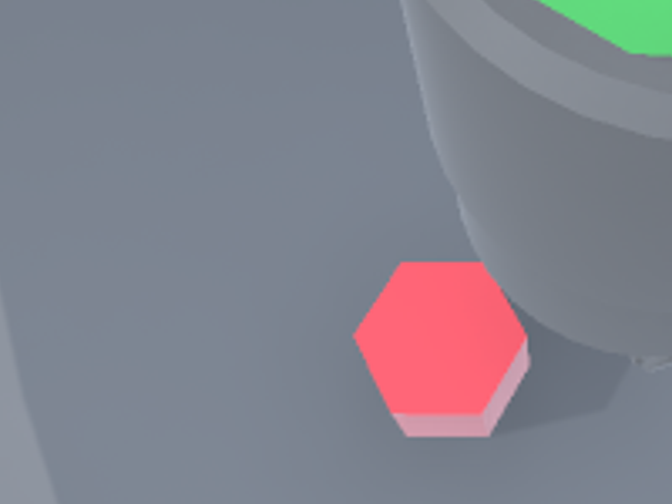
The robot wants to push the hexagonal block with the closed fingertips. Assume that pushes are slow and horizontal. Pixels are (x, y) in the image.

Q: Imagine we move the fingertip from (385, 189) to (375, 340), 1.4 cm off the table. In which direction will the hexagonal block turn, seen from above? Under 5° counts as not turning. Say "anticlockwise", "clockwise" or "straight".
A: anticlockwise
